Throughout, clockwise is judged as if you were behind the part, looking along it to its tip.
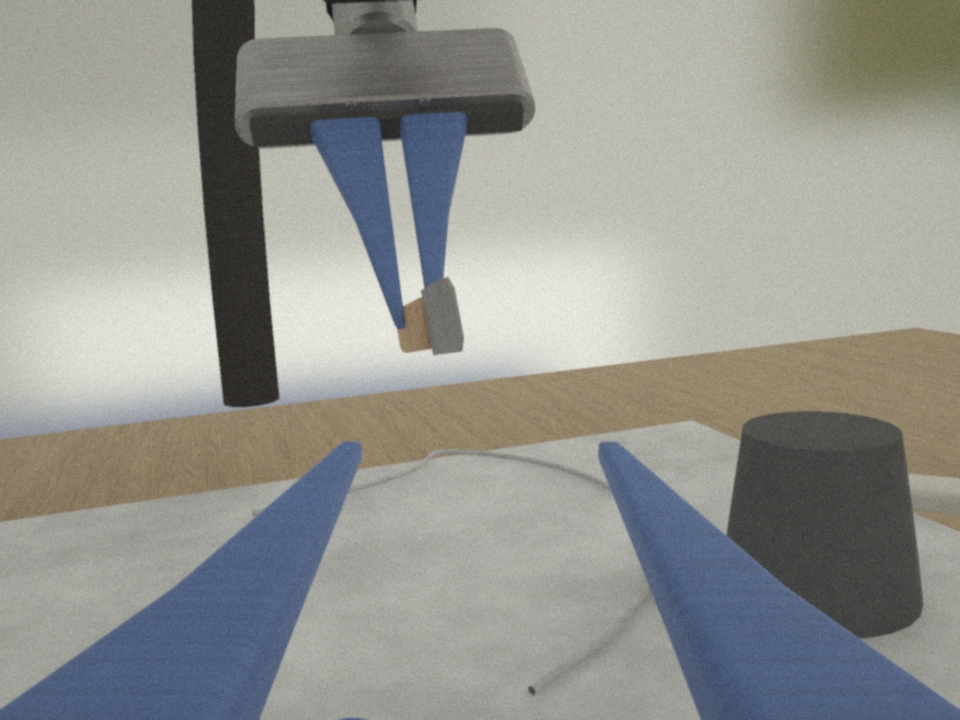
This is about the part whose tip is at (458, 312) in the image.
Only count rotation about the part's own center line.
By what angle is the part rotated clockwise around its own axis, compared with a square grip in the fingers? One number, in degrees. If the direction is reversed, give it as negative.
6

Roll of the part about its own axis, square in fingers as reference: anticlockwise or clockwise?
clockwise
